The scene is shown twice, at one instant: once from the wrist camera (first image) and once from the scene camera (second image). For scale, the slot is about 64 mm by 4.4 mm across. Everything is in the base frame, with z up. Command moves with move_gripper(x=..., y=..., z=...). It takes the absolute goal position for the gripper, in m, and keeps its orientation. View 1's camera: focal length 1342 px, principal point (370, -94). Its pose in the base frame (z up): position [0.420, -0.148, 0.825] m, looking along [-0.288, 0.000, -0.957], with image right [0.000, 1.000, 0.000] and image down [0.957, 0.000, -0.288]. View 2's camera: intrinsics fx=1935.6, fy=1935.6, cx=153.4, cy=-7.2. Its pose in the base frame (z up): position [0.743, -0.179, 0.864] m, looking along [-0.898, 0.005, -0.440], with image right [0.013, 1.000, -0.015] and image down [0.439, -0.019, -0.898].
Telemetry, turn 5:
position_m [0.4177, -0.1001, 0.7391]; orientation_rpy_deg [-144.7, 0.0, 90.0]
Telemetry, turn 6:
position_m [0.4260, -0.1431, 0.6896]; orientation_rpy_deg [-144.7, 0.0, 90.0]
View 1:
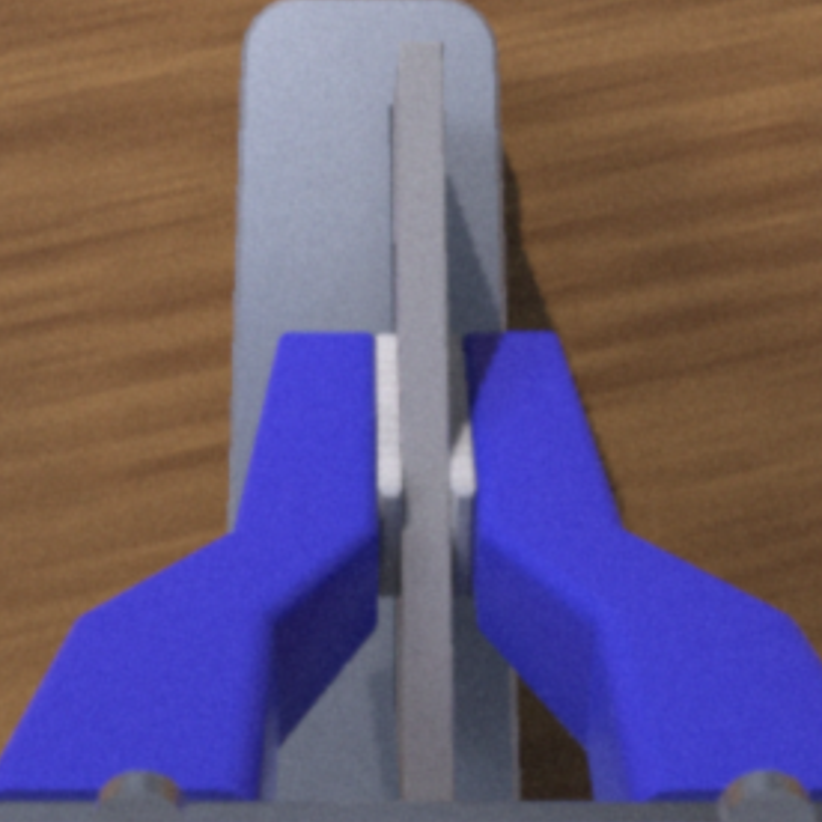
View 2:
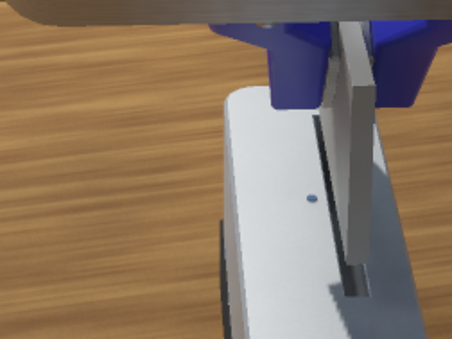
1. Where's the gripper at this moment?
[0.4260, -0.1431, 0.6896]
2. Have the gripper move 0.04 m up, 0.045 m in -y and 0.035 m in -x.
move_gripper(x=0.3910, y=-0.1881, z=0.7296)
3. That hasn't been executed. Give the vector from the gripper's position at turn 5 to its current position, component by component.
[0.0083, -0.0430, -0.0495]
